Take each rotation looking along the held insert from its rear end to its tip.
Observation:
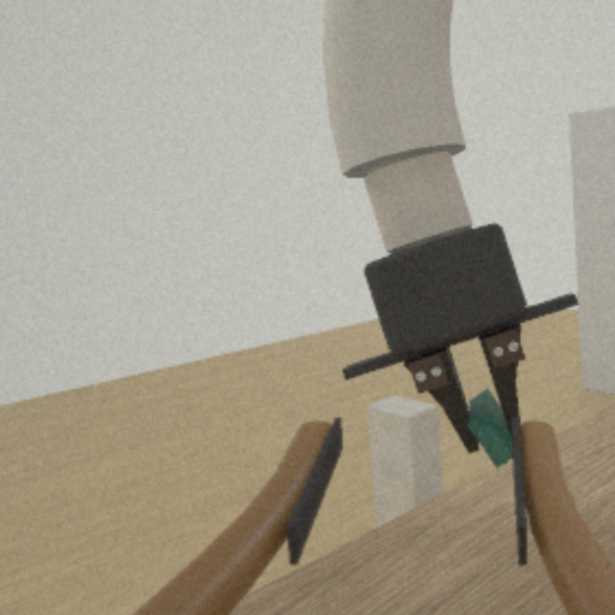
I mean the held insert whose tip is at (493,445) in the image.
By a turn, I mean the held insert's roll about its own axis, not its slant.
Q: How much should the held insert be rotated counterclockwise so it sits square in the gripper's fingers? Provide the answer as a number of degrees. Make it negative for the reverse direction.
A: +16
